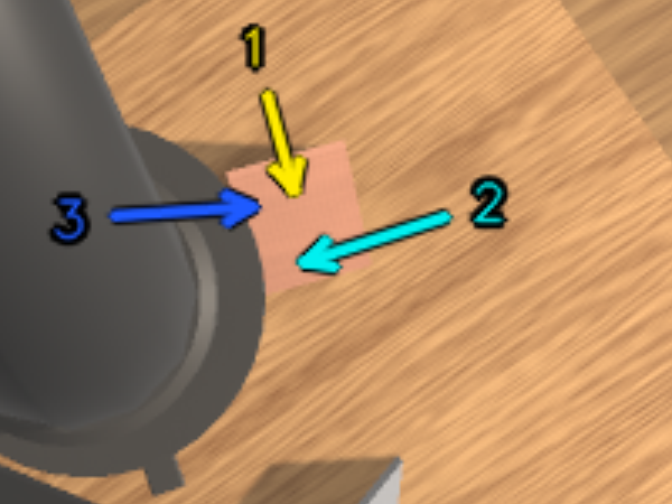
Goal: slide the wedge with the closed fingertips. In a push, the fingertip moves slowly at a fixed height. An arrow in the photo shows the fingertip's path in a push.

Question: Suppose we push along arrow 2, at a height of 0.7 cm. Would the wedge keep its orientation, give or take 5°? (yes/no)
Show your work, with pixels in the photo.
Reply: The push goes from (445, 217) to (304, 262).
In the photo, it goes mostly left.
The center of mass is at (295, 203).
The push's line passes below the center of mass.
Pushing left, below the center of mass, turns it clockwise.
Answer: no
